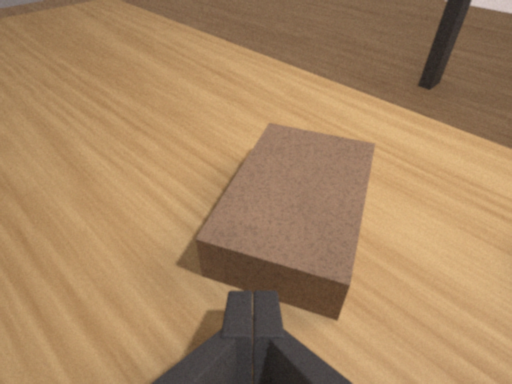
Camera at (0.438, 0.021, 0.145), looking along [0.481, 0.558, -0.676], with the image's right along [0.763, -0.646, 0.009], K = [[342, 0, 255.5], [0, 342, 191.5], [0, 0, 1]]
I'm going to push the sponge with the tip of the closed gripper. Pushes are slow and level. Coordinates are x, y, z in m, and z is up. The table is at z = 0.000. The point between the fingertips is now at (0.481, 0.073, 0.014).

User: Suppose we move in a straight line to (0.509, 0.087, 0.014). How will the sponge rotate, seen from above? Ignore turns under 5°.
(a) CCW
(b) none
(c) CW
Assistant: b
